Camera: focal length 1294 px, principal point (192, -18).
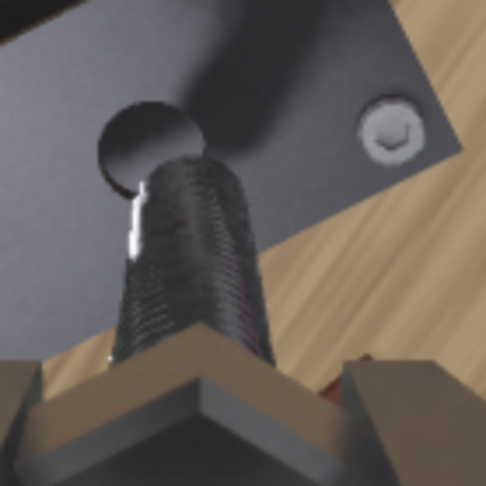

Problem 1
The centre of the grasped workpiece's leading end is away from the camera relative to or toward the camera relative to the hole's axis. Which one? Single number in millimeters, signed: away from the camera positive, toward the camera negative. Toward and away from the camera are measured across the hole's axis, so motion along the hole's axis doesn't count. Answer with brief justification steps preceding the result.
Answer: Leading end at (192, 209), hole at (151, 153)
Gap along the axis ≈ 14.4 mm
Pushed straight in, it lands at (187, 157)
Its miss has a component of 5.9 px away from the camera
Scale that way ≈ 9.99 px/mm
Offset = 5.9 / 9.99 = 0.6 mm
So: 0.6

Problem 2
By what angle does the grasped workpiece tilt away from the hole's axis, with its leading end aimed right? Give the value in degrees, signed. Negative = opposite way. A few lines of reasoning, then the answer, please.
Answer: Leading end at (192, 209)
30 mm back along its center line: (192, 345)
If it were straight, that would be at (206, 374)
The difference has a component of 13.1 px left
At about 16.01 px/mm, that's 13.1 / 16.01 = 0.8 mm
Its rear end leans asin(0.8 / 30) = 2° that way, so its leading end points right
So: 2

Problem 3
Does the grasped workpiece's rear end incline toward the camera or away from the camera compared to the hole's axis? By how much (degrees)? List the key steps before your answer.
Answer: If it were straight, the grasped workpiece would be seen about 20° from end-on
It's seen about 16° from end-on
Its rear end leans 20 - 16 = 4° toward the camera, so its leading end points away from the camera
So: 4° toward

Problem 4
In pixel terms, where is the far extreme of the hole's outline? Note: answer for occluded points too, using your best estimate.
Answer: (153, 205)

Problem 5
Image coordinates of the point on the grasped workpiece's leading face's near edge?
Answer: (190, 154)

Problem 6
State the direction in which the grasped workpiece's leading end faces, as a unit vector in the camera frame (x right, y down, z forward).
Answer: [0.00, -0.11, 0.99]

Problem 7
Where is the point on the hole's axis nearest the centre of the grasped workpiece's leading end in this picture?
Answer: (151, 204)
